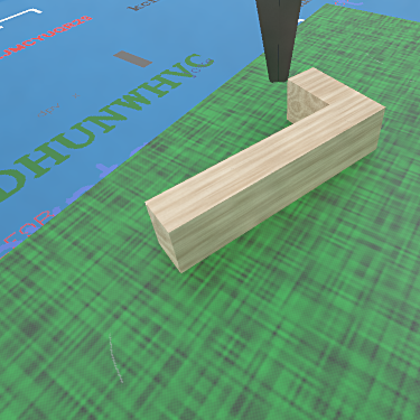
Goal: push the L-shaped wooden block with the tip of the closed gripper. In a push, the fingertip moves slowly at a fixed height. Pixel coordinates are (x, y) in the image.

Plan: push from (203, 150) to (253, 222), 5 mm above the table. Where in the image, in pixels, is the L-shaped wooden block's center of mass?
(288, 155)

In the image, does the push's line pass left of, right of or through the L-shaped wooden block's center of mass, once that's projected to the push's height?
Left of it

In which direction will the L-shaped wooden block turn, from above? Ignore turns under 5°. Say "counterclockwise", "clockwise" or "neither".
counterclockwise
